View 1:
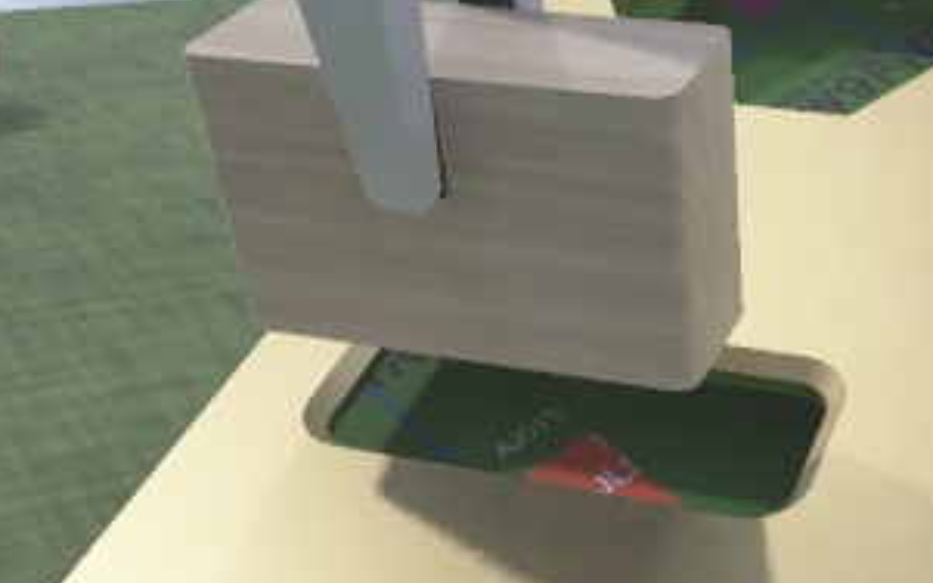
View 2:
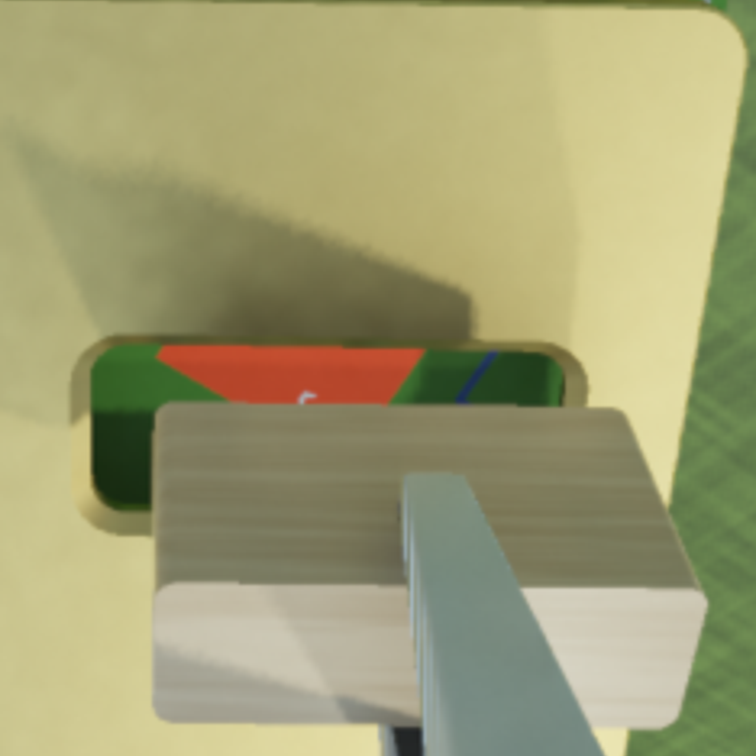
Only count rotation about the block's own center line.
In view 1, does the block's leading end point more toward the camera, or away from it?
away
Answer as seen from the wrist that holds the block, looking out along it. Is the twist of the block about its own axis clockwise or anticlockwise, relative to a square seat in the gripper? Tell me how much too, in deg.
0.0 deg
